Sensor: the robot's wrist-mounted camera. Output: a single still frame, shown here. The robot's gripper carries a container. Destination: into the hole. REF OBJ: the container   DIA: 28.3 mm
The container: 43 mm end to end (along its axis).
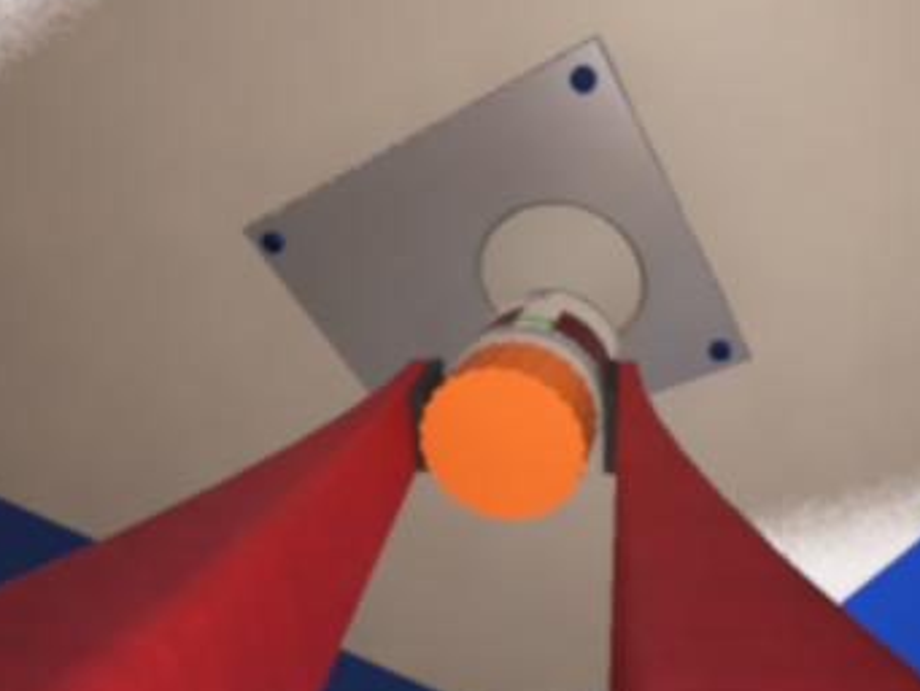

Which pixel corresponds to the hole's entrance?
[558, 285]

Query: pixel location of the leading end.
[555, 351]

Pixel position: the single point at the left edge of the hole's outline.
[480, 258]

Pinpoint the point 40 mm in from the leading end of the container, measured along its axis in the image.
[506, 438]

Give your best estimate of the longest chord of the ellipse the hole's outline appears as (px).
164 px

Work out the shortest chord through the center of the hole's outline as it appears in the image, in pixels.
143 px

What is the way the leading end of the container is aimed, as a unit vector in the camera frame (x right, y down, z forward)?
[0.16, -0.36, 0.92]

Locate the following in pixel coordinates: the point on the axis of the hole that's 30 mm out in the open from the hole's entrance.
[532, 359]

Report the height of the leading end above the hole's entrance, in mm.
14 mm

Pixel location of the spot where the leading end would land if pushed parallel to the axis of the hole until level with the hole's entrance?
[566, 317]

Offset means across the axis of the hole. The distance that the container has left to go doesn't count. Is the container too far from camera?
Yes

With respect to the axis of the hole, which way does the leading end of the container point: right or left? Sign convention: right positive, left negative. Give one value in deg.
5

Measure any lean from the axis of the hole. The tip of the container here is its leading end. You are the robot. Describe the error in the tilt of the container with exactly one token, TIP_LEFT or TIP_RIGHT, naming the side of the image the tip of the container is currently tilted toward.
TIP_RIGHT

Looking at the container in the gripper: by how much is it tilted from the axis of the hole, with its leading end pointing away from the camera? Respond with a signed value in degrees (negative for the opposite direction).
10

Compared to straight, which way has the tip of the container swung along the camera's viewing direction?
Away from the camera

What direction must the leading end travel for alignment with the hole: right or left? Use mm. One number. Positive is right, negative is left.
-4

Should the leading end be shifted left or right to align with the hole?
left

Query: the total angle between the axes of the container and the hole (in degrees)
12 deg
